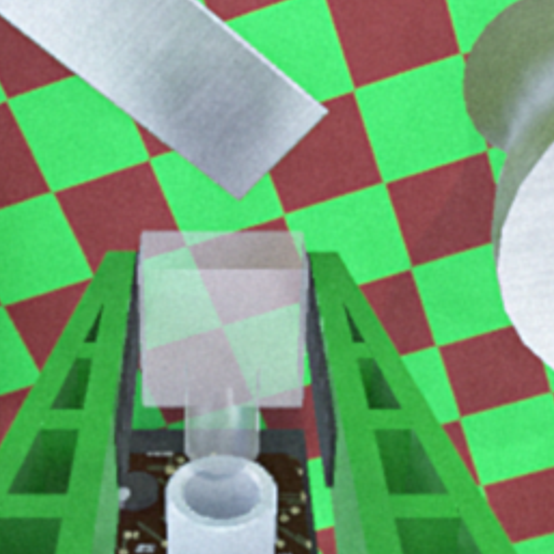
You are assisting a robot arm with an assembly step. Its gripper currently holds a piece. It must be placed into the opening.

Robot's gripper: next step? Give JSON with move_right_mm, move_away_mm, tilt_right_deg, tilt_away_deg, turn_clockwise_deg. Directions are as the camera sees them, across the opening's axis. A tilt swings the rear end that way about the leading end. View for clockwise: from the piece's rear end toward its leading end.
{"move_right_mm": 0.0, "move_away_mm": 0.0, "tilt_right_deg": 0, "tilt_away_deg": 0, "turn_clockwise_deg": 0}
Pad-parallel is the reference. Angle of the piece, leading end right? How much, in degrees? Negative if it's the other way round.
0
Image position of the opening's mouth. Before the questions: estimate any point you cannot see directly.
(221, 489)
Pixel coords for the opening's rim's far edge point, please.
(221, 464)
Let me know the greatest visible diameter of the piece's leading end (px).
68
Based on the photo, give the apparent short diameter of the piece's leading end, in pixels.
44
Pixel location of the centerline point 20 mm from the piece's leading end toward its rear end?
(222, 339)
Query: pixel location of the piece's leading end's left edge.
(187, 450)
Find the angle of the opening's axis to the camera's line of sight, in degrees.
48
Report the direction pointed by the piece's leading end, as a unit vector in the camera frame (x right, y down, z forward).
[0.00, 0.87, 0.48]
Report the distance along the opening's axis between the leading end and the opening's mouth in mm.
8 mm
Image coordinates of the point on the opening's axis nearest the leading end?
(221, 451)
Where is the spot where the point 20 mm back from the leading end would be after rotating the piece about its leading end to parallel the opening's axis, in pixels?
(222, 339)
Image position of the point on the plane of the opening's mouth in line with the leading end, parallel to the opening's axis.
(221, 489)
